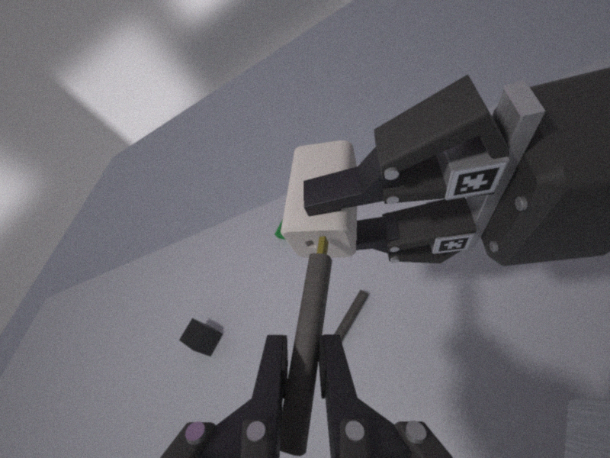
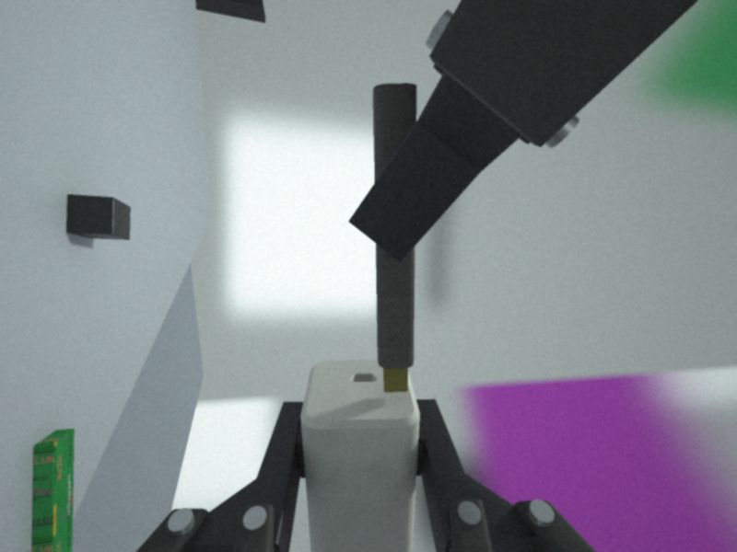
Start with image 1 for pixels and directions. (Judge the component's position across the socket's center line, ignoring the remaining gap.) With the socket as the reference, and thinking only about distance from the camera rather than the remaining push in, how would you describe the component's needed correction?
Further from the camera

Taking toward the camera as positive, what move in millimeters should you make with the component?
-11 mm

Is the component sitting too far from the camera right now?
No

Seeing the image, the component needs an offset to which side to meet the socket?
The left

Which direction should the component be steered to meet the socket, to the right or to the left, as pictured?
It should be steered to the left.

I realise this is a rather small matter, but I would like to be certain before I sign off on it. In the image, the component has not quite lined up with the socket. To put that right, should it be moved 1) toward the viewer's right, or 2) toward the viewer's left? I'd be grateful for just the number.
2

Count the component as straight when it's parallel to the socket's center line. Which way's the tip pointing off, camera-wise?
Toward the camera.

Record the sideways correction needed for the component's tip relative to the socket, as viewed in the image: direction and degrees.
Left, 3.4°
